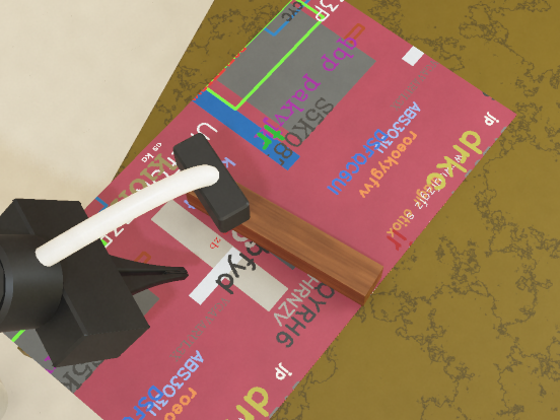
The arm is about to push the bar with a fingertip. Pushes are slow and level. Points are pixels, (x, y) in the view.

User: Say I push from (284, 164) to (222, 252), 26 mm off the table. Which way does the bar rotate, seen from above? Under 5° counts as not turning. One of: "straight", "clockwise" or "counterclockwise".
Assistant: counterclockwise
